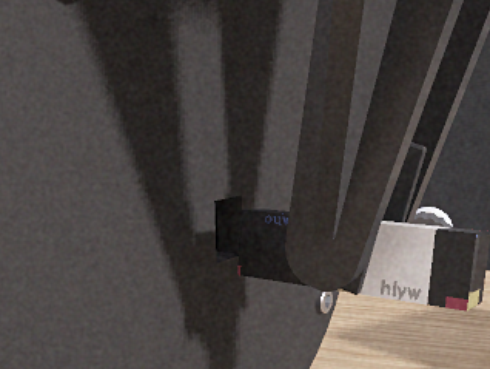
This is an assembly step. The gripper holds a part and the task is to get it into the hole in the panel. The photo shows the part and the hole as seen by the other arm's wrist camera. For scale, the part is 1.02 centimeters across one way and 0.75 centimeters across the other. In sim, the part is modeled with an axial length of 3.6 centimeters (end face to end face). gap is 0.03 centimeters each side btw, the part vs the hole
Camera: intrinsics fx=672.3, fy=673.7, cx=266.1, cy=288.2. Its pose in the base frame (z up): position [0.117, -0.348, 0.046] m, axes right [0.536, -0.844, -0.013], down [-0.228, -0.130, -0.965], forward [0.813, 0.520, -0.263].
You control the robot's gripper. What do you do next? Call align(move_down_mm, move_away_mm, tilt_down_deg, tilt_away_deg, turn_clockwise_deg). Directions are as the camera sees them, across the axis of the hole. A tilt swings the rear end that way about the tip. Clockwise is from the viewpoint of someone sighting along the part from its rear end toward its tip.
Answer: align(-1.7, 6.9, -1, -3, -7)

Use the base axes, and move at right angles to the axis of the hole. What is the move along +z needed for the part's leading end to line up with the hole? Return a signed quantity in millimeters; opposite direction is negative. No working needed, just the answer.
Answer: 0.1

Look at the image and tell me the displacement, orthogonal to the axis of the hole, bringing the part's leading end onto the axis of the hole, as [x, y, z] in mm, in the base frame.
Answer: [7.1, 0.0, 0.1]

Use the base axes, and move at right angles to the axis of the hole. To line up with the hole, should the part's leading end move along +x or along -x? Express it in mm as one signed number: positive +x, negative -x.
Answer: 7.1

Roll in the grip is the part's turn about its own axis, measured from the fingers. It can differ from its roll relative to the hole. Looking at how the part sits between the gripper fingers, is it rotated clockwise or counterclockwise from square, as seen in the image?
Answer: Clockwise

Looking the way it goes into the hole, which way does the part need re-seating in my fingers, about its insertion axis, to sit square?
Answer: Counterclockwise

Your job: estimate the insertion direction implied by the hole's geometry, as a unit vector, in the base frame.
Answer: [0.00, 1.00, 0.00]
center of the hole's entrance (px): (229, 228)
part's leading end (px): (250, 241)
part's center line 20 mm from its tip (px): (368, 256)
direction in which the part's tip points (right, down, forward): [-0.87, -0.14, 0.48]
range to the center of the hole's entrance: 11.9 cm
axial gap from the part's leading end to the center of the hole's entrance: 9.3 mm
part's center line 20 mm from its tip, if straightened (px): (366, 254)
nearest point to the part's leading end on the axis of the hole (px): (274, 233)
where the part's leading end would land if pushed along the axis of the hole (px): (204, 235)
